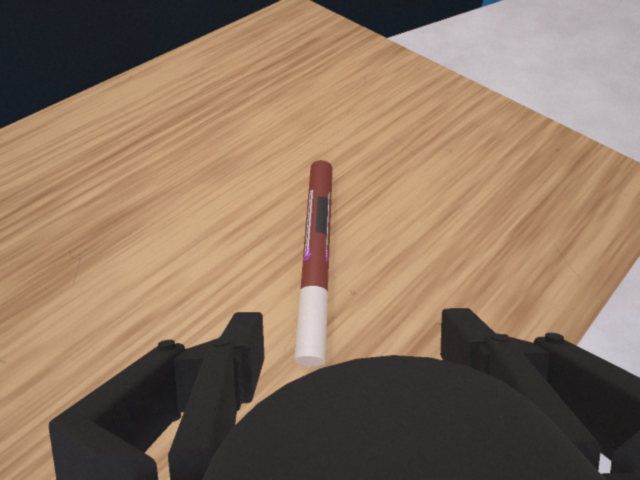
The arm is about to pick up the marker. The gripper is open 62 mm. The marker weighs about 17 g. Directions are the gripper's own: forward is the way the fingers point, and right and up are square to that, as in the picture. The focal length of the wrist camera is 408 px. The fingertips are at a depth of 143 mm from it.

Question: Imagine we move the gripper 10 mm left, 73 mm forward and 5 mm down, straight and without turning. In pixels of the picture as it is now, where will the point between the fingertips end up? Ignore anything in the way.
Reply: (323, 287)

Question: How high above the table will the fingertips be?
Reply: 26 mm

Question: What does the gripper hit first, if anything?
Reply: Nothing

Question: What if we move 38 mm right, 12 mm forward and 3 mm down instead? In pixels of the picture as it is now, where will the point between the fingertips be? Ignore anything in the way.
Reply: (450, 327)

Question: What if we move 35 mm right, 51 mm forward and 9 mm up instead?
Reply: (418, 271)

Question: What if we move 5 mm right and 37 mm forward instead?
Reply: (356, 301)

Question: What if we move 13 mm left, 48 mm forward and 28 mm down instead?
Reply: (318, 349)
